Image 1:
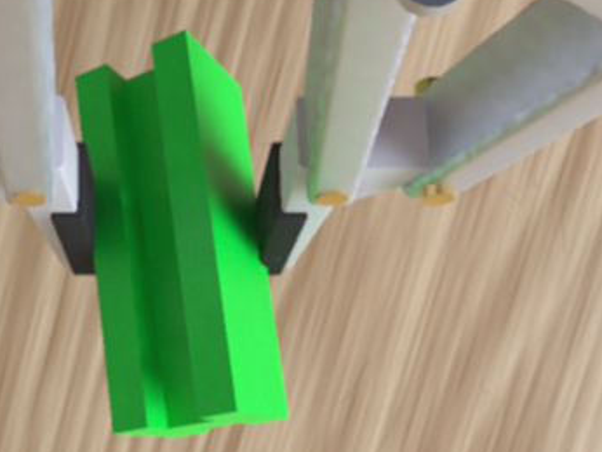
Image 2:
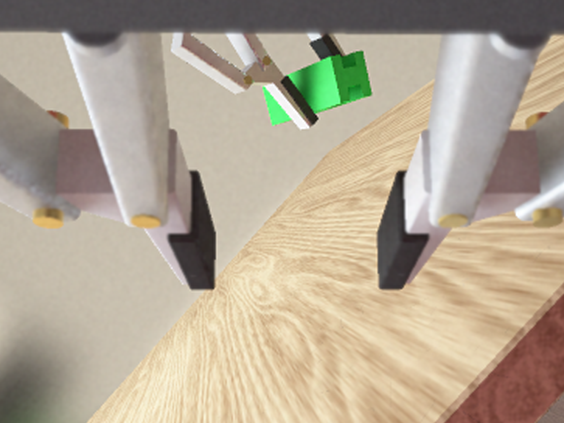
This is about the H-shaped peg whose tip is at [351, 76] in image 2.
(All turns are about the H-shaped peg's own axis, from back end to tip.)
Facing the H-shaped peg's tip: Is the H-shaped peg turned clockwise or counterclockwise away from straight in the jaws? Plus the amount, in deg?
Clockwise, 29°
